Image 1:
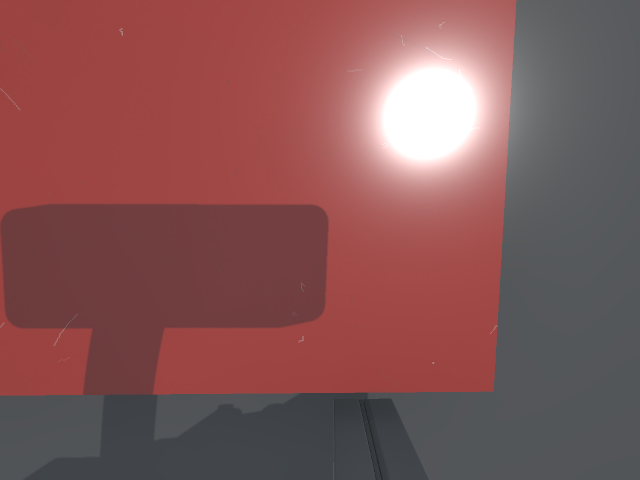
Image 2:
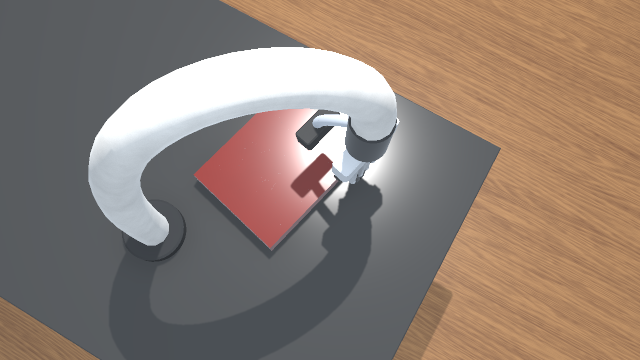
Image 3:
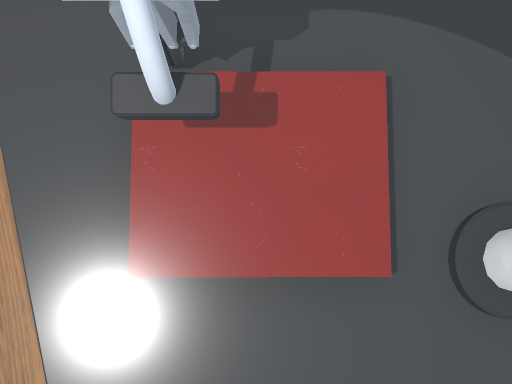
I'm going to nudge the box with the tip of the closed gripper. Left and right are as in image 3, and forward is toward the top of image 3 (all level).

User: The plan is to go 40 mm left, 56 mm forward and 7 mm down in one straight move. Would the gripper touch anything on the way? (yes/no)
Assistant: no
